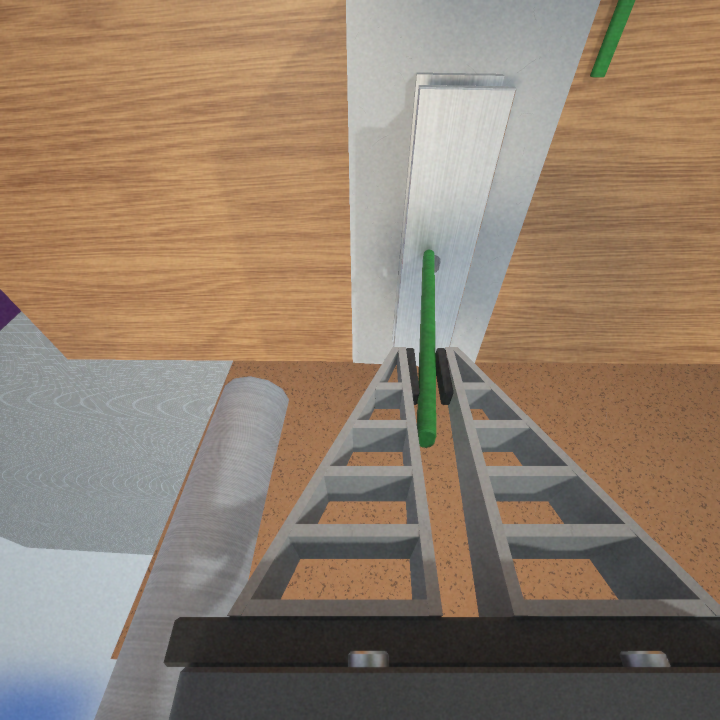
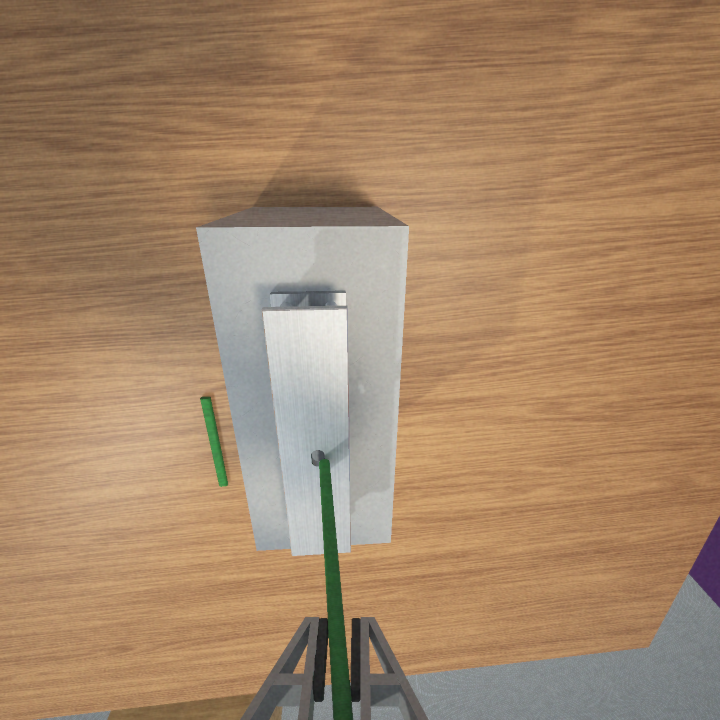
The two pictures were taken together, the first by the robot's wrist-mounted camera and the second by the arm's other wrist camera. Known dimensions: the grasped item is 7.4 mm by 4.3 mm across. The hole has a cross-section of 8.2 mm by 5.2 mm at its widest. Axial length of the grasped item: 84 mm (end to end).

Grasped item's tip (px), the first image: (428, 257)
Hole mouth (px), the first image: (433, 264)
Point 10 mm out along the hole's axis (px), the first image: (434, 279)
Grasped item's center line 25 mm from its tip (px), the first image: (427, 293)
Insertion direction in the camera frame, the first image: [0.07, -0.73, 0.68]
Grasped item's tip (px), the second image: (324, 465)
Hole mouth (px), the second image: (318, 458)
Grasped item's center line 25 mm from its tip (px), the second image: (328, 518)
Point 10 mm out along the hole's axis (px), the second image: (317, 476)
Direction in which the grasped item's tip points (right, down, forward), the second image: [-0.14, -0.48, 0.87]
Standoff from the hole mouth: 0 mm
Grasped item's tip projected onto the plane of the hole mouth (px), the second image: (324, 464)
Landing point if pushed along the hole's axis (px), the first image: (428, 257)
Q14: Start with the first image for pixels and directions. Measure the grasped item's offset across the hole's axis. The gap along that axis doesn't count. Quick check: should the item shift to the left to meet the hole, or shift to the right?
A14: It should shift to the right.
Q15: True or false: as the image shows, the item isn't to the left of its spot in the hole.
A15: False
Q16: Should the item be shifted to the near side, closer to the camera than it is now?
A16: No
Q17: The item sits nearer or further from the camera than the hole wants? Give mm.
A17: Nearer, 4 mm.
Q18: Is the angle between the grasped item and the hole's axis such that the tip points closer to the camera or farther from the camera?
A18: Farther
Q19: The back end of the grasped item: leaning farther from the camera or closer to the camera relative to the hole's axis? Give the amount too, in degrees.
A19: 3° closer
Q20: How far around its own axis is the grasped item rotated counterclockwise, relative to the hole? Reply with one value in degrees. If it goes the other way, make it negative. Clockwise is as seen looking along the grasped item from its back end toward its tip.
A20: 0
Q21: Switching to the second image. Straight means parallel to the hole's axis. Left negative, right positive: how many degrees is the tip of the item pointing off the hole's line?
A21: -4°
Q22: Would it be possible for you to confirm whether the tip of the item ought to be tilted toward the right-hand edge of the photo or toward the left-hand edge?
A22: It ought to be tilted toward the right-hand edge.
